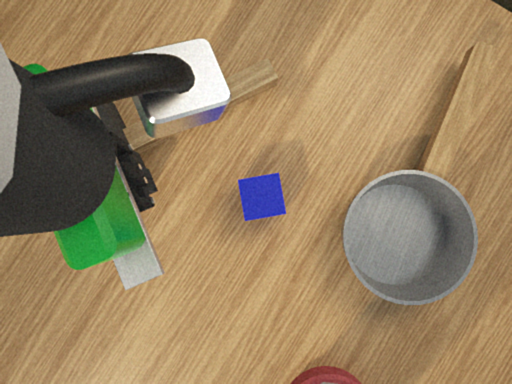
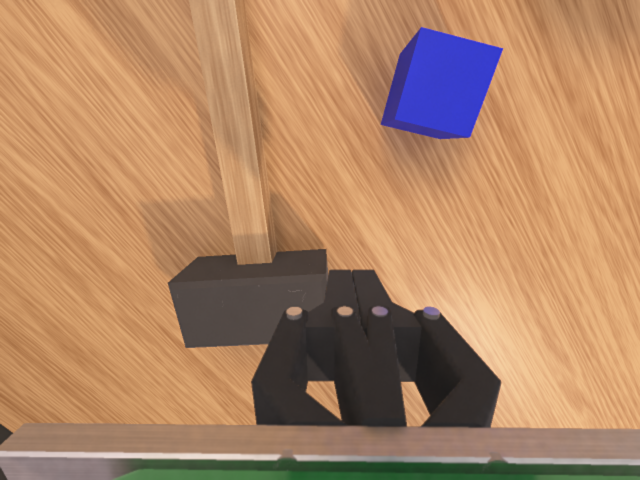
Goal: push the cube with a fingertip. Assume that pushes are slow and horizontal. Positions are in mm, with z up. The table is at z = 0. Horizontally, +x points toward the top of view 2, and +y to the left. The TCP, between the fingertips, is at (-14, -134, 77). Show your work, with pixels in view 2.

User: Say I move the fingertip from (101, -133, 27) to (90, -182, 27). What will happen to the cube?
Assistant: Center of mass: (432, 92)
Path: (350, 20) to (451, 46)
Looking along the push, its line passes 19 mm left of the center of mass.
Pushing on the left turns it clockwise.
Answer: It slides, and turns clockwise by about 50° (seen from above).
